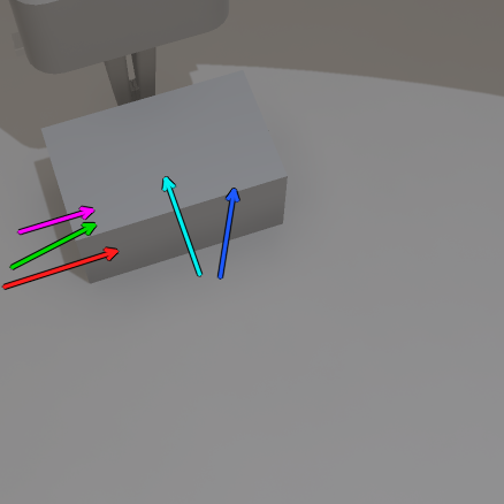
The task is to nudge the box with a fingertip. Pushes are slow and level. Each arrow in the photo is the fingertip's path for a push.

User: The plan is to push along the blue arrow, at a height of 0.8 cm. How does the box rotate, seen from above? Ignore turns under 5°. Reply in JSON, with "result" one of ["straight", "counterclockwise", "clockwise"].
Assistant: {"result": "counterclockwise"}
